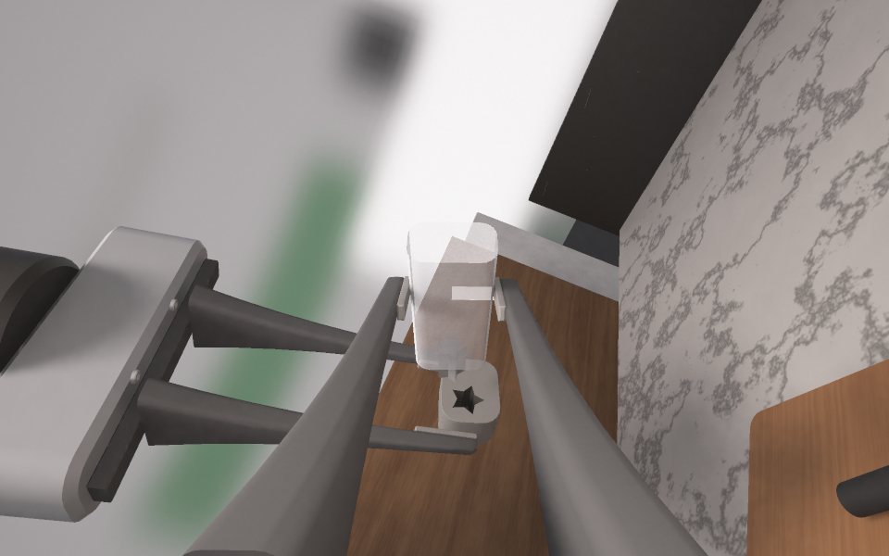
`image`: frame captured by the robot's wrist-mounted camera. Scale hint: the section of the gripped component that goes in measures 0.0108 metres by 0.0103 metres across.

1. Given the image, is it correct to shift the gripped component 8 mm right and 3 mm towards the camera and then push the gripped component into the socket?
No. Swing the gripped component's back end 4° right and 8° away from the camera, pivoting on its tip. Then make that move, and slide it straight in.
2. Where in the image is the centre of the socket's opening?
[466, 399]
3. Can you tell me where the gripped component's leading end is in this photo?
[450, 370]
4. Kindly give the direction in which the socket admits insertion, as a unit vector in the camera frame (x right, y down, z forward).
[-0.10, 0.73, 0.68]
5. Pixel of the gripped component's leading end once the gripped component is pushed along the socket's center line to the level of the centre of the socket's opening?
[447, 388]
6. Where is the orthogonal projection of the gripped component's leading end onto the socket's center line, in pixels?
[470, 381]
